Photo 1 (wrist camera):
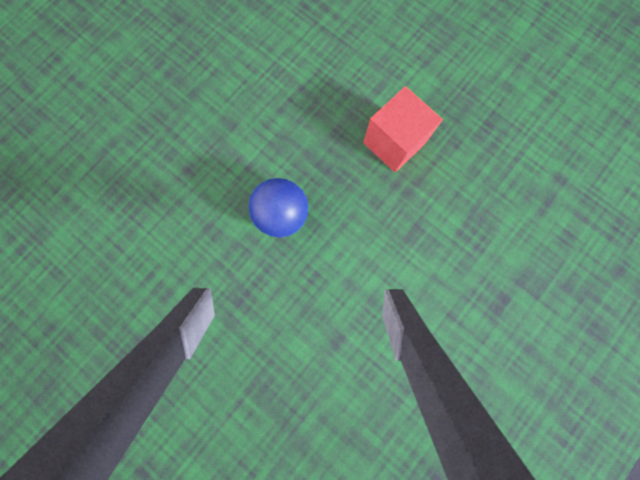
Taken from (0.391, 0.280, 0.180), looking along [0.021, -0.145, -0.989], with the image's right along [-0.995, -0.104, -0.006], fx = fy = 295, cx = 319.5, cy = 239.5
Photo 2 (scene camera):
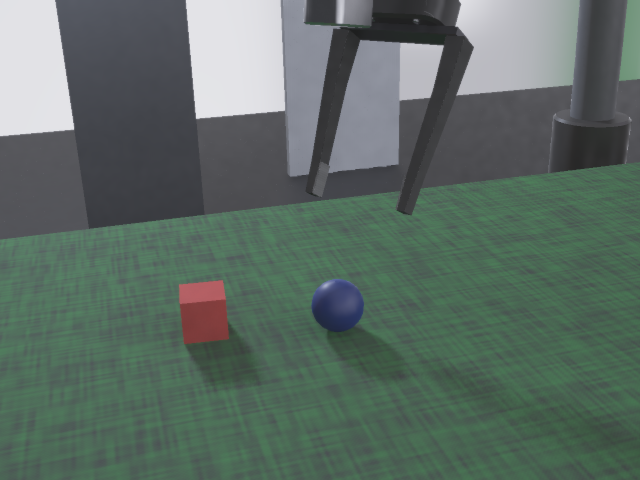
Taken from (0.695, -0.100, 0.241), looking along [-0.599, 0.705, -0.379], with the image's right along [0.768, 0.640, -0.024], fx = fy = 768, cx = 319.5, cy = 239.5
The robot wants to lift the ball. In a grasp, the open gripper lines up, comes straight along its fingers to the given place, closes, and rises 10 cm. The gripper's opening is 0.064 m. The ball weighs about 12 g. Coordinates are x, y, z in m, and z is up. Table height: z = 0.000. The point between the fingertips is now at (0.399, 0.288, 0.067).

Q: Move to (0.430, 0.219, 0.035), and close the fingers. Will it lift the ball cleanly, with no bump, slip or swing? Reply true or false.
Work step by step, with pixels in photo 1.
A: Open fingertips: (197, 156) and (320, 157)
Their height above the table: 0.035 m
Way in: clear.
Between the pads: nothing. They close 0.007 m to the side of it.
Answer: false
